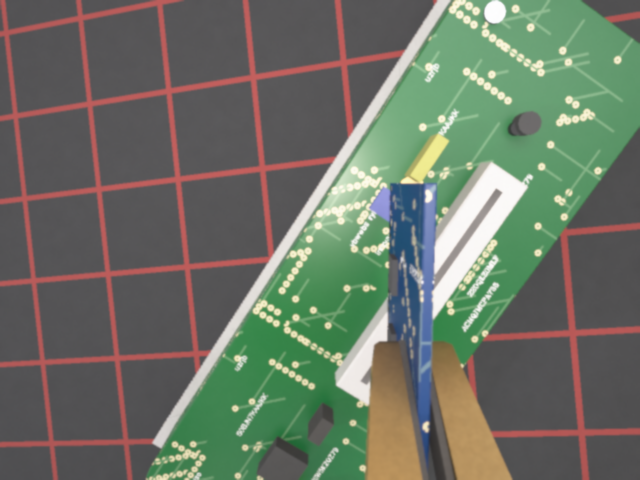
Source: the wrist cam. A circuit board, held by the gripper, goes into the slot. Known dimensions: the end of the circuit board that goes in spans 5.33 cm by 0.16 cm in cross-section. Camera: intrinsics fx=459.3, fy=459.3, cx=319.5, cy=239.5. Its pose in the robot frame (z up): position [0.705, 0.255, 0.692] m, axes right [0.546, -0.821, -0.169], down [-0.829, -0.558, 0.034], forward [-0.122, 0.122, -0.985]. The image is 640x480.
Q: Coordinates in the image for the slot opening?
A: (429, 289)
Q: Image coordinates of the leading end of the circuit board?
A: (391, 303)
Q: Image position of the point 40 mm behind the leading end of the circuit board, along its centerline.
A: (422, 380)
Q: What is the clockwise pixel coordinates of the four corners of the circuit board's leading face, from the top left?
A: (389, 186), (397, 186), (392, 414), (385, 414)
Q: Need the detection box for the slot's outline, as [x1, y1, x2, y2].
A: [361, 189, 502, 384]
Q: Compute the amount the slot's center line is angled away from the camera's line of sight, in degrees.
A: 20°
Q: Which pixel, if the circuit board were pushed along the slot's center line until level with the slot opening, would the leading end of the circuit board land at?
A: (389, 300)
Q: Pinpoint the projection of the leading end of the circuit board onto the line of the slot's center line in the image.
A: (431, 292)
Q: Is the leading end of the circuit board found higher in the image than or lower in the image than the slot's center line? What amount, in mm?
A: Lower, 3 mm
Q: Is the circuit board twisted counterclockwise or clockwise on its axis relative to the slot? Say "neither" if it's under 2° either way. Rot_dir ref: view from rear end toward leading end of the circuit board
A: Counterclockwise
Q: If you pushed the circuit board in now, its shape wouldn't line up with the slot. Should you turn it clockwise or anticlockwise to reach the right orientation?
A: Turn it clockwise.
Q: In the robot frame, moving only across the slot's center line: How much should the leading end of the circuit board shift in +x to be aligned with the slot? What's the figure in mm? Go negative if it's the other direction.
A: +7
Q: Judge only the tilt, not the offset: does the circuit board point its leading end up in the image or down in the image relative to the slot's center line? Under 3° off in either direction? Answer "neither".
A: neither
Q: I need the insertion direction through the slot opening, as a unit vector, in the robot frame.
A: [0.00, 0.20, -0.98]
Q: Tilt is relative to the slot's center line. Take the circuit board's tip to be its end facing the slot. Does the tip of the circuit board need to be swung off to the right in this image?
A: No.
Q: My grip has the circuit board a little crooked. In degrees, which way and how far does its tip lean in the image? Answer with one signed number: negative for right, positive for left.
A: -3°
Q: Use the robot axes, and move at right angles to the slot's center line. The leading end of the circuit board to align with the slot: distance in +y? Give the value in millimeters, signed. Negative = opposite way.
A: -6
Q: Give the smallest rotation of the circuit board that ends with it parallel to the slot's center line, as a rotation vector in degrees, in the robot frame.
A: [3, 0, 0]
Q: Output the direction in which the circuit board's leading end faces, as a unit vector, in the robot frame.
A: [0.01, 0.15, -0.99]
